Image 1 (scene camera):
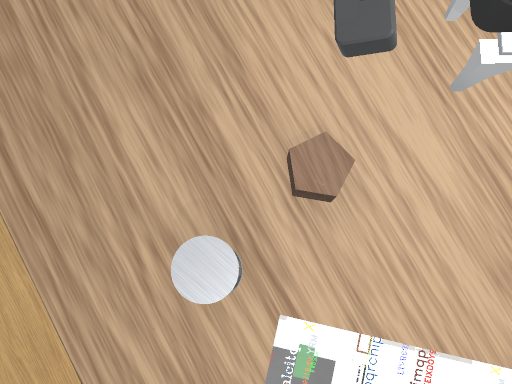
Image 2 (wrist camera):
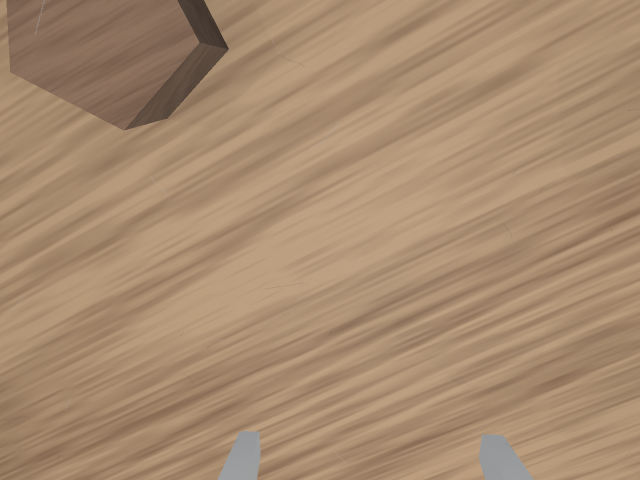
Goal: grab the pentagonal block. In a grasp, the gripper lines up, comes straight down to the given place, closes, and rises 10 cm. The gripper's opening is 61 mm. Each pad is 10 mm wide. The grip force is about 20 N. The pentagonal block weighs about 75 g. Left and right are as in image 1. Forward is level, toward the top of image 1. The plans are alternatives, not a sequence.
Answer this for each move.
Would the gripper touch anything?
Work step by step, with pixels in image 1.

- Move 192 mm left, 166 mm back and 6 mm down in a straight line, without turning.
Path of the gripper's tip: (452, 53) to (234, 241)
Height above the table: 105 mm to 99 mm
After 238 mm, a finger hits the can at (238, 270).
Answer: Yes.

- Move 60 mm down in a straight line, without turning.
Path of the gripper's tip: (452, 53) to (430, 77)
Height above the table: 105 mm to 44 mm
Nothing is in the way.
Answer: No.
